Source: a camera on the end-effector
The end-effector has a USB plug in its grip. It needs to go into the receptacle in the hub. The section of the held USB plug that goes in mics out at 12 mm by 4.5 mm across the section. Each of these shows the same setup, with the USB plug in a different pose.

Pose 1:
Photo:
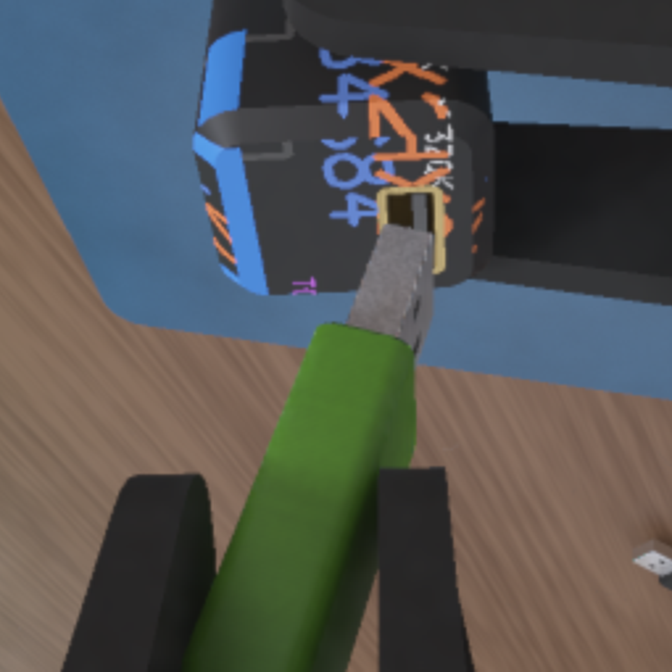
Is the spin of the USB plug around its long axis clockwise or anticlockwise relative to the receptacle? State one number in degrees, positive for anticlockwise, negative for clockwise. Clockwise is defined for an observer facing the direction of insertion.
-1.5
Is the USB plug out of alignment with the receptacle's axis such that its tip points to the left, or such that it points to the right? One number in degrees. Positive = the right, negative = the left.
+17.8

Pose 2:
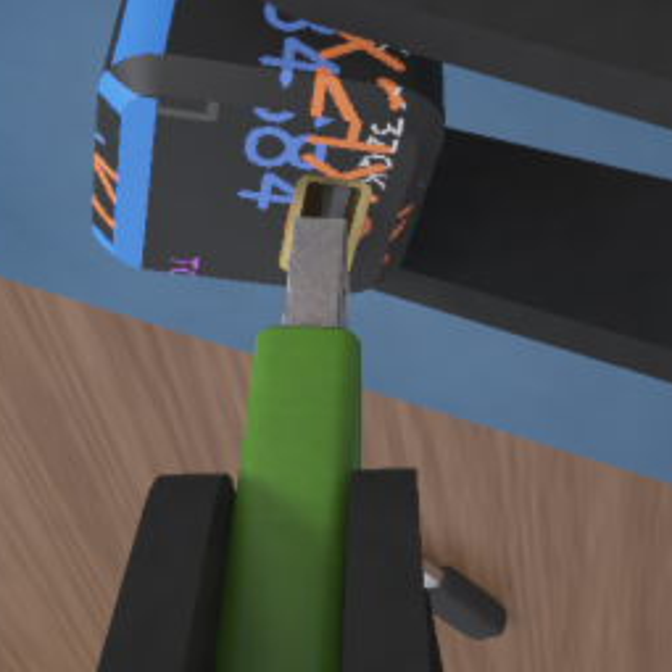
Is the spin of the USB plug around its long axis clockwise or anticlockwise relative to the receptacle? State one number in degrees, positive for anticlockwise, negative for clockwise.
+11.1
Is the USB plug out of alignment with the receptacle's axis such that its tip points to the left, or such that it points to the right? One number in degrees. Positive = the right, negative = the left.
+1.5

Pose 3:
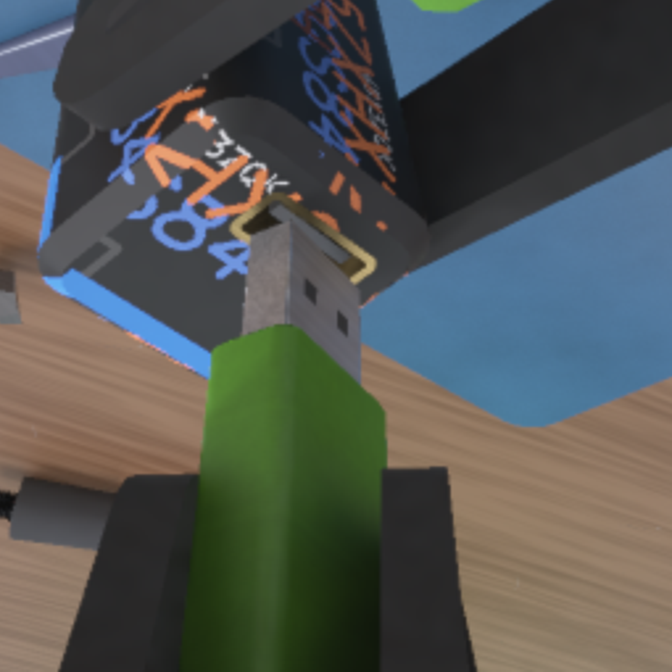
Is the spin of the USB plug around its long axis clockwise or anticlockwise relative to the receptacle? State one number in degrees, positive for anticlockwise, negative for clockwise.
-11.3
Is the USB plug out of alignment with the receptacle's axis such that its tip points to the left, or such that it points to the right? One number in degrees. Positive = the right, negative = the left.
+6.6

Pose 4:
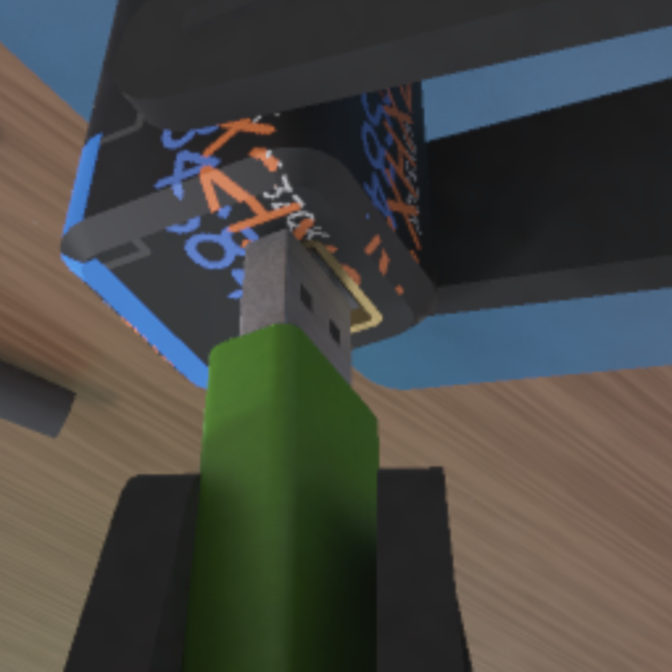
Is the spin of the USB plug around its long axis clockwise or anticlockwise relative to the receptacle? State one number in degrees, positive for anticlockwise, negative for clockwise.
+0.2
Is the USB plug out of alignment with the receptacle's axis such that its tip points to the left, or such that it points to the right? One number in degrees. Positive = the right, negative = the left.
-0.7

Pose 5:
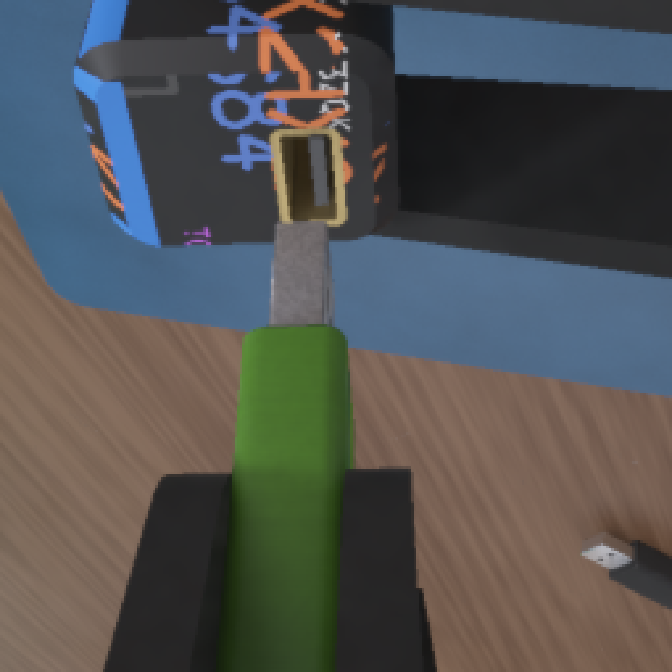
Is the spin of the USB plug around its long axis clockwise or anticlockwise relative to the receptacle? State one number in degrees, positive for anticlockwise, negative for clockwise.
0.0
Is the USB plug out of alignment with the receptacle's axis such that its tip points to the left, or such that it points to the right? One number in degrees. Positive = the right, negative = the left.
0.0
